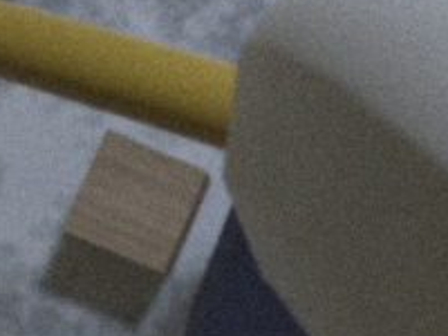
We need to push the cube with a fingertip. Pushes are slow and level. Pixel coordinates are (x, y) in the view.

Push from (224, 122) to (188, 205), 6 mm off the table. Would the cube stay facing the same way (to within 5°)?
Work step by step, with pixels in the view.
In the view, it goes mostly down.
The center of mass is at (139, 204).
The push's line passes right of the center of mass.
Pushing down, right of the center of mass, turns it clockwise.
Answer: No
